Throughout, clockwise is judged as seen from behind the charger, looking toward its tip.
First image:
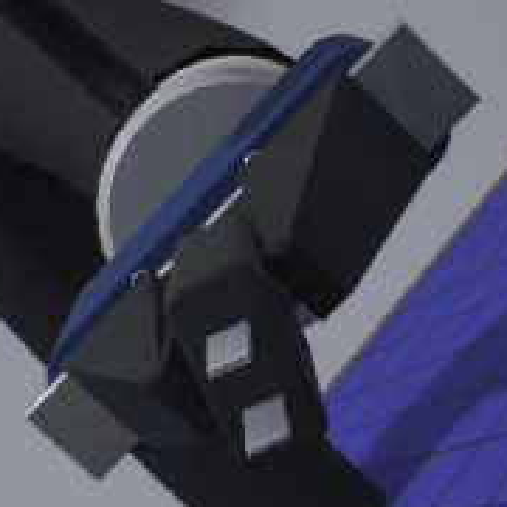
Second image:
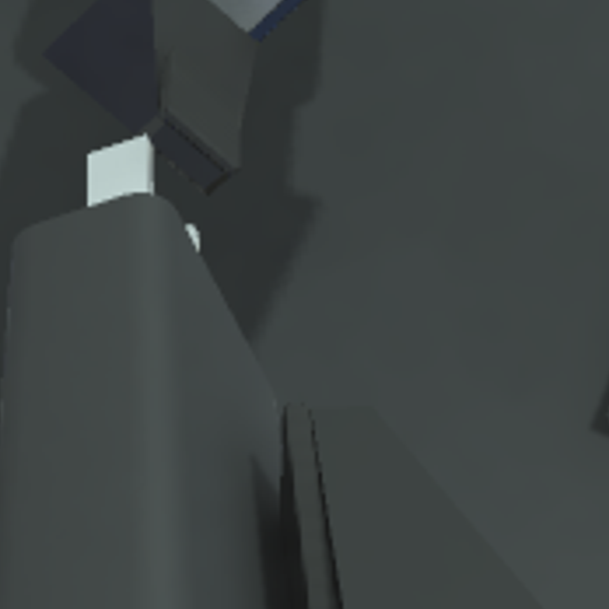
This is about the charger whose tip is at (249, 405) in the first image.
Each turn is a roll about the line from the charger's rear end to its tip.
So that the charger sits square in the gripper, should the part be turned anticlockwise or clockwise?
Clockwise
